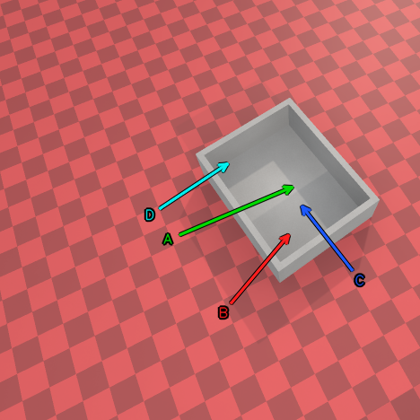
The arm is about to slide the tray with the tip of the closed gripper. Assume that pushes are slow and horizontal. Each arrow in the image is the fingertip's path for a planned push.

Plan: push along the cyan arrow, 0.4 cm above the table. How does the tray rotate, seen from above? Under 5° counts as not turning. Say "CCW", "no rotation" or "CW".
CW
